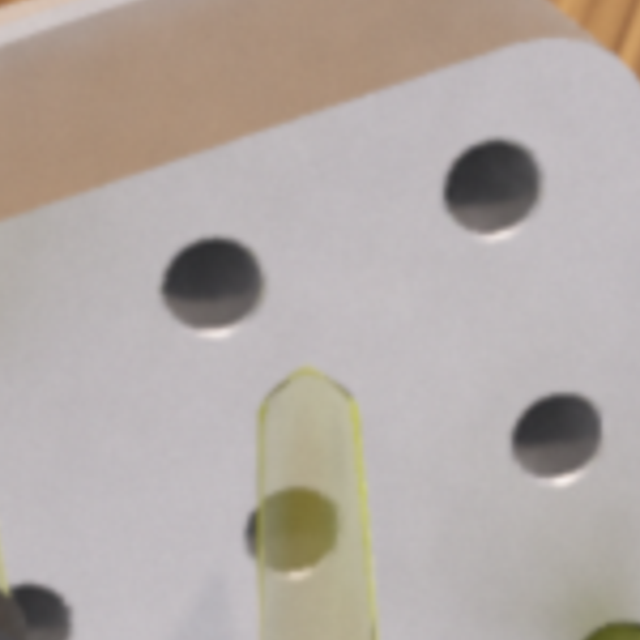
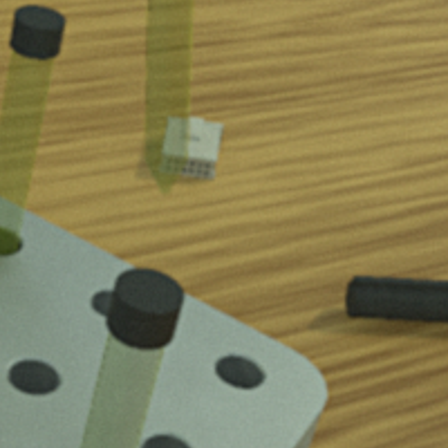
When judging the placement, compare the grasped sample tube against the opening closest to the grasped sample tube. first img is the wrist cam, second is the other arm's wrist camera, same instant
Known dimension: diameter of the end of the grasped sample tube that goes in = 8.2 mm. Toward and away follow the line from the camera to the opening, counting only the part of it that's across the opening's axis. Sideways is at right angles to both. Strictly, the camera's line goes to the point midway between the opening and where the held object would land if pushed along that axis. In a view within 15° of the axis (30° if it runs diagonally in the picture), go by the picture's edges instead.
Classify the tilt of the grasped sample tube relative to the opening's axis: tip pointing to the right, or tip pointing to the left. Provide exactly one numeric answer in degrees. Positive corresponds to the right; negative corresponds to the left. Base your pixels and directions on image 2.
11
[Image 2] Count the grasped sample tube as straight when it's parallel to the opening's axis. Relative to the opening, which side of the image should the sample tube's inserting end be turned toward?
Left
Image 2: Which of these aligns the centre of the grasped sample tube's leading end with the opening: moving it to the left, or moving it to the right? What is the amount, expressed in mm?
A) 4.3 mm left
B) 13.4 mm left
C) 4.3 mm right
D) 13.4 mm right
A
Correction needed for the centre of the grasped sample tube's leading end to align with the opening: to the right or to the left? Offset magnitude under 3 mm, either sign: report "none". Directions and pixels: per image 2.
Left
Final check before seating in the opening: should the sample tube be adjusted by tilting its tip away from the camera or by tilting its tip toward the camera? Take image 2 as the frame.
It should be adjusted by tilting its tip 3° away from the camera.
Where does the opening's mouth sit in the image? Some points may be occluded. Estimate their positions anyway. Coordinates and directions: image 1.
(213, 287)
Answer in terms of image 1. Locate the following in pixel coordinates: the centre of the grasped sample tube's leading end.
(306, 375)
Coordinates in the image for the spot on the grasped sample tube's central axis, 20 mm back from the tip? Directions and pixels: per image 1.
(312, 505)
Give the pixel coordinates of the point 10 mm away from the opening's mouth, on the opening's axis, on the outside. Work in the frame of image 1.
(232, 328)
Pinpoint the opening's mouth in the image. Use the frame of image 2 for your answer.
(114, 303)
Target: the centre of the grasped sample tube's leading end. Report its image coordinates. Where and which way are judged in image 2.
(165, 191)
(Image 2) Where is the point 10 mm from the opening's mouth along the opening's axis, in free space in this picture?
(124, 262)
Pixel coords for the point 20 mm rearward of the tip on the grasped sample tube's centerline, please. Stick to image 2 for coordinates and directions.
(167, 94)
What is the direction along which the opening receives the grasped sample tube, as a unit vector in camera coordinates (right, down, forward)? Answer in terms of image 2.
[-0.21, 0.86, 0.47]
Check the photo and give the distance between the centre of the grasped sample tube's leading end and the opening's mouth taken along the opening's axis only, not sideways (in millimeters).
27.9
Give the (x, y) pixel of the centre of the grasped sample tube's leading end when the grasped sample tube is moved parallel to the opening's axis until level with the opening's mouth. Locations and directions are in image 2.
(135, 306)
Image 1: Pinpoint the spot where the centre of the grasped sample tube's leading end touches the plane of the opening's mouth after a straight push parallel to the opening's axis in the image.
(244, 254)
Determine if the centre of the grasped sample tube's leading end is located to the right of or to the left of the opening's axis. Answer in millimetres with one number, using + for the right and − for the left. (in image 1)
4.0
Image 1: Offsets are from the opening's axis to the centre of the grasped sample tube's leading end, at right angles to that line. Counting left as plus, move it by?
4.0 mm
